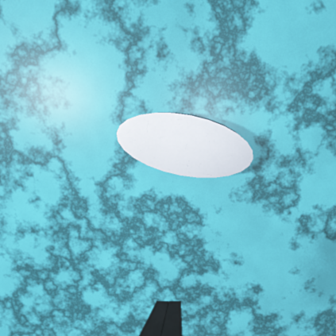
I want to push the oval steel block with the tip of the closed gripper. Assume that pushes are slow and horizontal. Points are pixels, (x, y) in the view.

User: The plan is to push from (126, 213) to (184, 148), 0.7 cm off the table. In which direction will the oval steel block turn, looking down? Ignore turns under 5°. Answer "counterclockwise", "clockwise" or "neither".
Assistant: neither
